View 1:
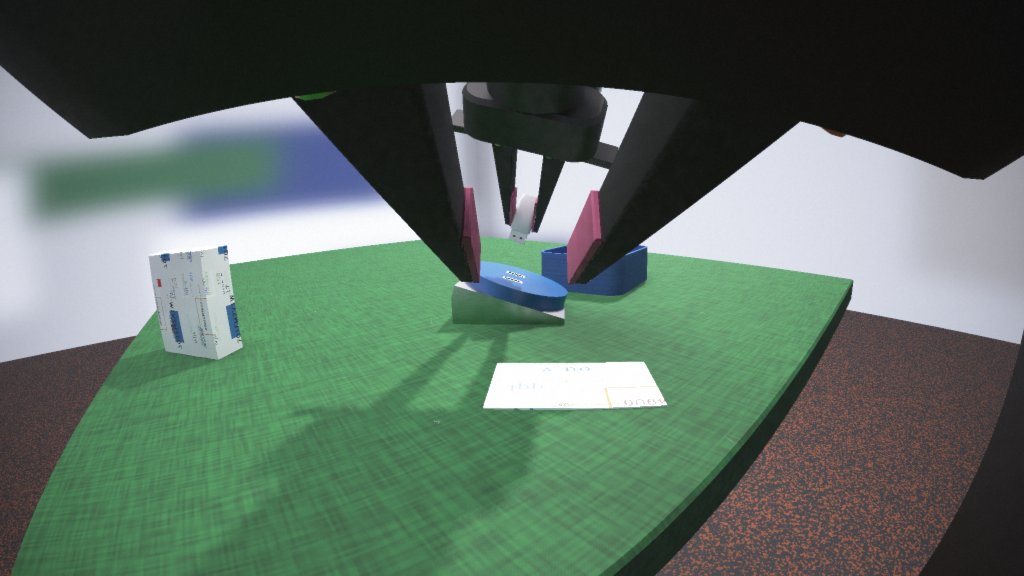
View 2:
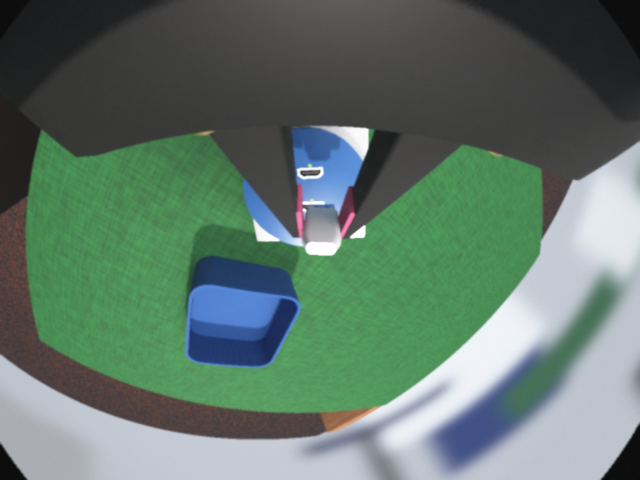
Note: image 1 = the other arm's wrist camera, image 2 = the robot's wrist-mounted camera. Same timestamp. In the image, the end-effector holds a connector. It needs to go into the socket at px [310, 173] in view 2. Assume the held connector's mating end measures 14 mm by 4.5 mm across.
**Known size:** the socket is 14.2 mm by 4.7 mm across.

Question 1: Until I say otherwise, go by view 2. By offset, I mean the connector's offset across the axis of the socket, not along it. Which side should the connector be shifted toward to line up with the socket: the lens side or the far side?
the lens side
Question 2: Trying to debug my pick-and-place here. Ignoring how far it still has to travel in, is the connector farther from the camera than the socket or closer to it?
Farther
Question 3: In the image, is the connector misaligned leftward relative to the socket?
No
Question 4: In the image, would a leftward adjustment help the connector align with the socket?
Yes
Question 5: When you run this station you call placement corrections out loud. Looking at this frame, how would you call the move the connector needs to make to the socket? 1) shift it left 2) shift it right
1
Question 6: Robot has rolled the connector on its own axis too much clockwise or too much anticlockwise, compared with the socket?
clockwise
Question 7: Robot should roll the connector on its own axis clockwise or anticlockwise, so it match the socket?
anticlockwise
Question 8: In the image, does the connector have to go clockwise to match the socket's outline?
No.
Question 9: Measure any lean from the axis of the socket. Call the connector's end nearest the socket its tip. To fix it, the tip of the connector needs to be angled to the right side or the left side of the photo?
It needs to be angled to the left side.
